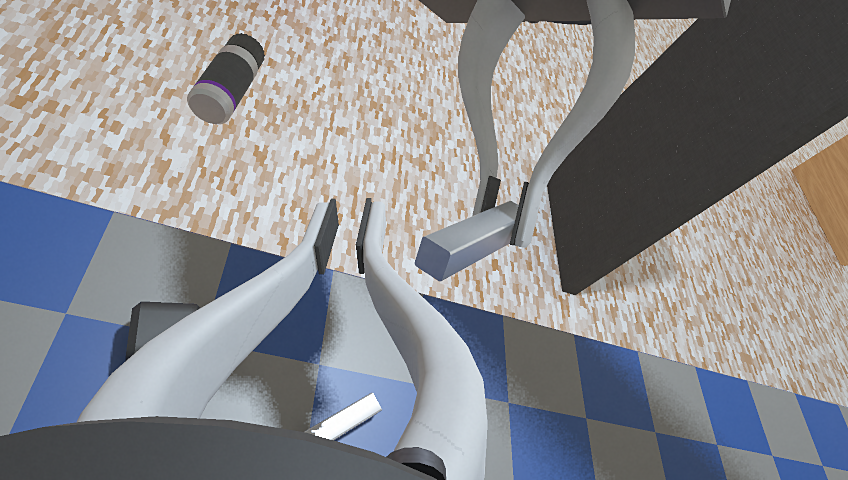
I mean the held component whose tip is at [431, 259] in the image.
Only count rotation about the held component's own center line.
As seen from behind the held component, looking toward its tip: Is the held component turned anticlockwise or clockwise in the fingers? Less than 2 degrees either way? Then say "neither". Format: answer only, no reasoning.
Anticlockwise
